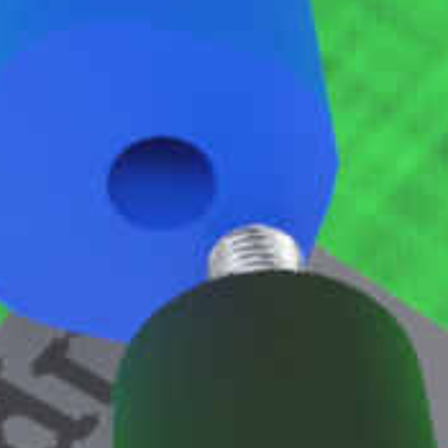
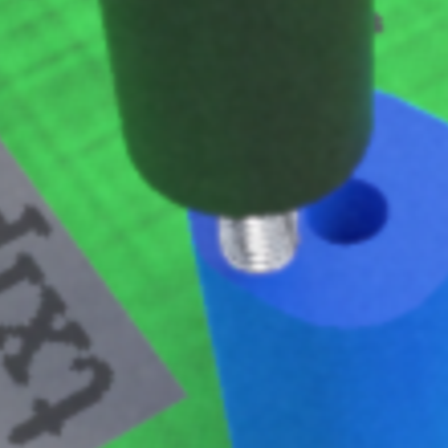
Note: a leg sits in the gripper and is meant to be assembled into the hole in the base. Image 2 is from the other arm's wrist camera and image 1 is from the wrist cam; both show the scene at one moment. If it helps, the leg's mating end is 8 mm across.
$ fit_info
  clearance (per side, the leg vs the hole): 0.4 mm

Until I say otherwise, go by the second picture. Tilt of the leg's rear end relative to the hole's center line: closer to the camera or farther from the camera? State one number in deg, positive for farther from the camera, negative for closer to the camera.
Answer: 0

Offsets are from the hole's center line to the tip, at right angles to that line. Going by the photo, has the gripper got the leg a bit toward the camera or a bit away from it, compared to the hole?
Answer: A bit toward the camera, 4.2 mm.

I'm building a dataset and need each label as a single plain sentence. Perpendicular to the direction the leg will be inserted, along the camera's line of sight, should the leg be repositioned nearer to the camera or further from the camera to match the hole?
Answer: It should be repositioned further from the camera.

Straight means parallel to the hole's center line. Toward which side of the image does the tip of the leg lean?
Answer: Left

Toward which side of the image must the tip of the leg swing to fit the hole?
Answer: Right

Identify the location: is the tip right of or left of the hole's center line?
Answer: Left
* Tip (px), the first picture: [255, 264]
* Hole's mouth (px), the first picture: [161, 184]
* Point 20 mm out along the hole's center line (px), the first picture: [168, 328]
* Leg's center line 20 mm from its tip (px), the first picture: [269, 407]
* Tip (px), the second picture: [260, 243]
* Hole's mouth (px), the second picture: [347, 211]
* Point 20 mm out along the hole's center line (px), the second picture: [337, 83]
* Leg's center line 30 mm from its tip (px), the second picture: [241, 39]
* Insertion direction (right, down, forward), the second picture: [0.01, 0.59, 0.81]
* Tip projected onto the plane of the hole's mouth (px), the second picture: [261, 253]
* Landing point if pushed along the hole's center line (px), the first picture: [254, 252]
